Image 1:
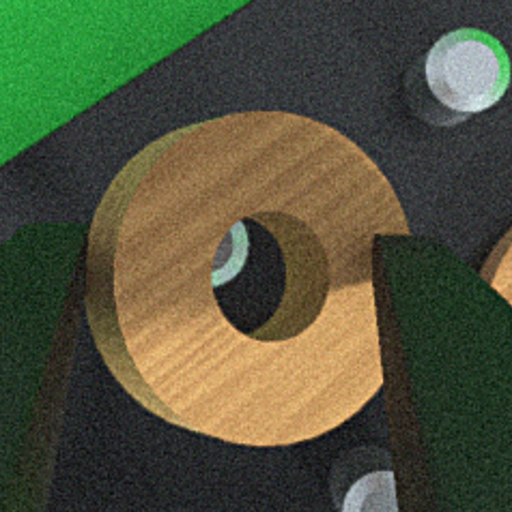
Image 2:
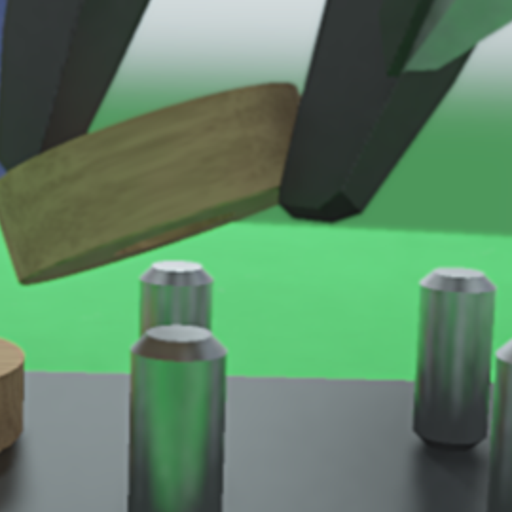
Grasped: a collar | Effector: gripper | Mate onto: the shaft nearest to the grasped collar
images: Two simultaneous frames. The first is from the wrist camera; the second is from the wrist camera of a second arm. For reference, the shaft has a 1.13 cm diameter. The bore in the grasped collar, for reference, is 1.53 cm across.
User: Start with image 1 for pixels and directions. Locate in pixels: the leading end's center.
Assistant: (231, 275)
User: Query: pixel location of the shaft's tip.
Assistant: (205, 244)
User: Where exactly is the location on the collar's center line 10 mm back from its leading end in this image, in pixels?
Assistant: (266, 275)
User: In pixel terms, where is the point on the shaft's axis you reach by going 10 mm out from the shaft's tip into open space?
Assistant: (204, 244)
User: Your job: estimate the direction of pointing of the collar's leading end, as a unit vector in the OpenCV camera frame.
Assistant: [-0.39, 0.10, 0.92]
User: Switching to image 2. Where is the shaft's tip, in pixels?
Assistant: (179, 333)
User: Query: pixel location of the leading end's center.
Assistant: (174, 234)
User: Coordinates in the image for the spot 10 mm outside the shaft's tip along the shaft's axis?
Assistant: (181, 247)
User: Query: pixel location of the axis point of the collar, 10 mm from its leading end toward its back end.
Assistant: (147, 154)
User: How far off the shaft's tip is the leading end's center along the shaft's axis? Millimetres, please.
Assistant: 11 mm
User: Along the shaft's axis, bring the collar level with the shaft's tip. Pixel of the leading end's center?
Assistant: (172, 322)
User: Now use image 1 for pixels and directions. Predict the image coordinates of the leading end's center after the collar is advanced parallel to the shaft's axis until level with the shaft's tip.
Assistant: (231, 273)
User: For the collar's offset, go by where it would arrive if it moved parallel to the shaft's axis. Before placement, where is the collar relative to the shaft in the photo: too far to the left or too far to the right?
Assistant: It's too far to the right.
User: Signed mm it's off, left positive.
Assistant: -3 mm
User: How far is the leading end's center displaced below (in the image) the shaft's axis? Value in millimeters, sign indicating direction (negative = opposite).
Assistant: 4
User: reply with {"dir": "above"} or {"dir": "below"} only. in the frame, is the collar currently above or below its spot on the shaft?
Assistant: {"dir": "below"}
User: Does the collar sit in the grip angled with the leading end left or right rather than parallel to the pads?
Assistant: left
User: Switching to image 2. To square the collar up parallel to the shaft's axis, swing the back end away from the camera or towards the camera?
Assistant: towards
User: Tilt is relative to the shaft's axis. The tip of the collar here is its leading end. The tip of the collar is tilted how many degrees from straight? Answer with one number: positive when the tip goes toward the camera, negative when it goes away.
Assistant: +13°
